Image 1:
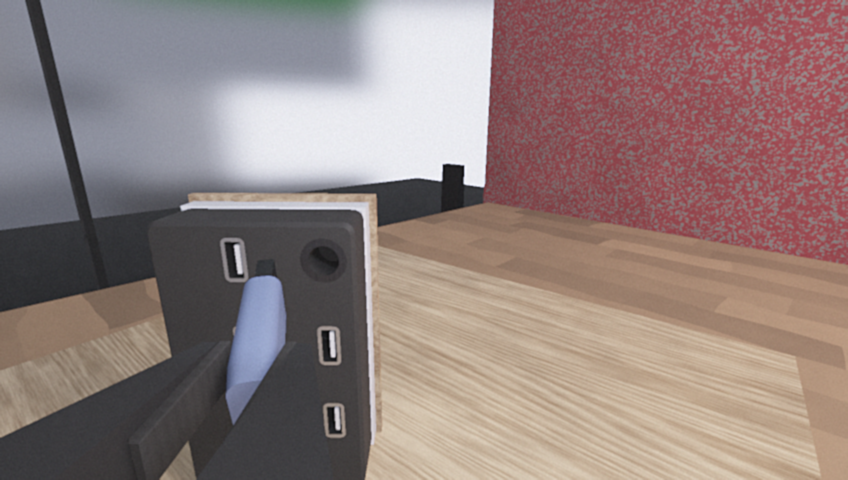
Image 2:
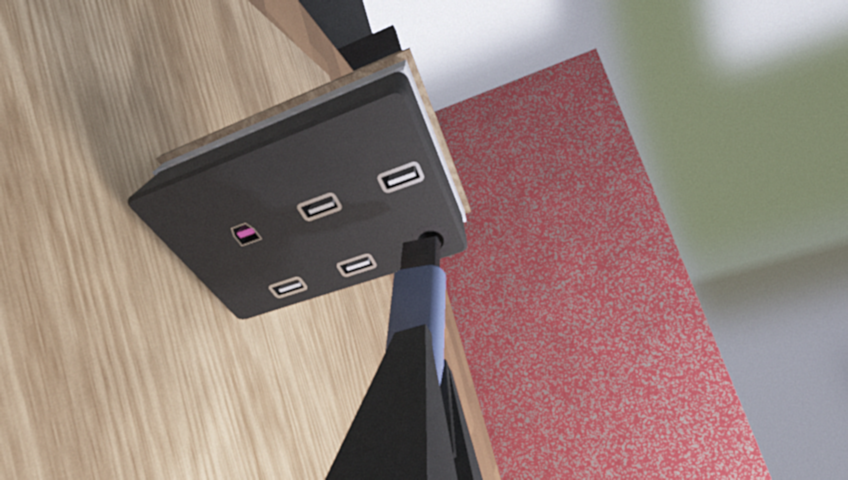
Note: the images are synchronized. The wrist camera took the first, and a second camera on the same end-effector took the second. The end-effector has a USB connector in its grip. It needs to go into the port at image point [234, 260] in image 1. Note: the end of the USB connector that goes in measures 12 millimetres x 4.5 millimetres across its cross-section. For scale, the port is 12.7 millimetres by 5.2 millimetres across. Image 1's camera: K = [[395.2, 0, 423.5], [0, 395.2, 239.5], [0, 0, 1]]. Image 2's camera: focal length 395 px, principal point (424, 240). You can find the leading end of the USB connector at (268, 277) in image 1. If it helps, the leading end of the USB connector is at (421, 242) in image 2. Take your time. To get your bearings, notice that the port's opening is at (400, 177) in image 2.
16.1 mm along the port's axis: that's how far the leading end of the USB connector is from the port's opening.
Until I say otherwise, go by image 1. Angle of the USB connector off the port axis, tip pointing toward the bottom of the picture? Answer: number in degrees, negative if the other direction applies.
-11
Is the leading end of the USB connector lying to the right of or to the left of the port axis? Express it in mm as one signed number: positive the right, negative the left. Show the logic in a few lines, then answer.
Tip at (268, 277), port at (234, 260)
Gap along the axis ≈ 16.1 mm
Pushed straight in, it lands at (287, 258)
Its miss has a component of 52.9 px to the right
Scale that way ≈ 3.08 px/mm
Offset = 52.9 / 3.08 = 17.2 mm
Final answer: 17.2
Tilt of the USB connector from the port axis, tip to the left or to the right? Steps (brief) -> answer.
Tip at (268, 277)
30 mm back along its center line: (260, 348)
If it were straight, that would be at (216, 330)
The difference has a component of 37.7 px to the right
At about 4.61 px/mm, that's 37.7 / 4.61 = 8.2 mm
Its rear end leans asin(8.2 / 30) = 16° that way, so its tip points to the left
Final answer: left
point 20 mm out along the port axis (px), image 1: (201, 284)
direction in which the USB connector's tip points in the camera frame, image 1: [-0.27, -0.45, 0.85]
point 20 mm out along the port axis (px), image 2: (398, 208)
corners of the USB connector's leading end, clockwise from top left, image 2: (402, 242), (436, 235), (441, 243), (407, 249)
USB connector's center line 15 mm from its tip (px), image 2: (418, 282)
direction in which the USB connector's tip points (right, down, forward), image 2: [0.05, -0.81, 0.58]
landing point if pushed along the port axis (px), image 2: (421, 216)
